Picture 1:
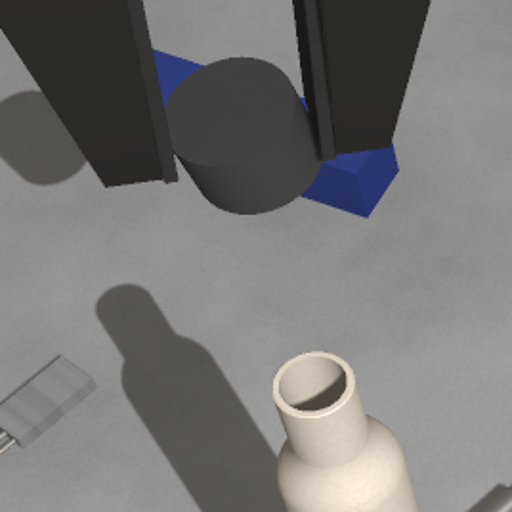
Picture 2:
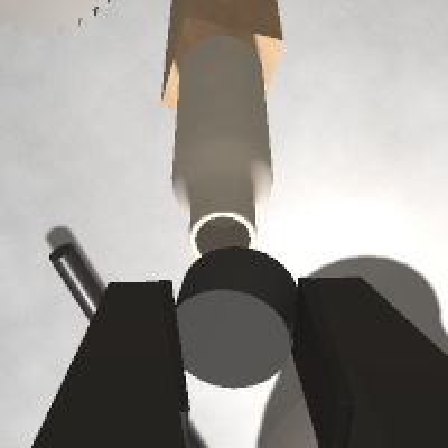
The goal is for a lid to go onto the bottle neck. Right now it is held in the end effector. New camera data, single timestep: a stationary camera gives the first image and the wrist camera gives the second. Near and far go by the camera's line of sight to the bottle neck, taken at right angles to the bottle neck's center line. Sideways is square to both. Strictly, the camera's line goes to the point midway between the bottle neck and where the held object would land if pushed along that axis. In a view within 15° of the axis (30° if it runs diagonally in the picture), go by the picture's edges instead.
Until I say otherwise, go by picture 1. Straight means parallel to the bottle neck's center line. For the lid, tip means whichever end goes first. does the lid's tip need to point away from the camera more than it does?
no
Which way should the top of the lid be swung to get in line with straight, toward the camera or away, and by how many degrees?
Away from the camera, 3°
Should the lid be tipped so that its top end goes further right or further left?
right
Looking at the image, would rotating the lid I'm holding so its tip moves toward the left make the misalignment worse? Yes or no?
No
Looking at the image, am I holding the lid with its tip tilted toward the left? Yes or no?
No
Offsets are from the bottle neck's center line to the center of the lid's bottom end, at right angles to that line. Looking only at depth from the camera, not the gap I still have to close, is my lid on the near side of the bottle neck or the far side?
It's on the far side.
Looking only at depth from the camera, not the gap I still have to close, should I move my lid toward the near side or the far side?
Toward the near side.
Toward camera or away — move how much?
12 mm toward the camera.
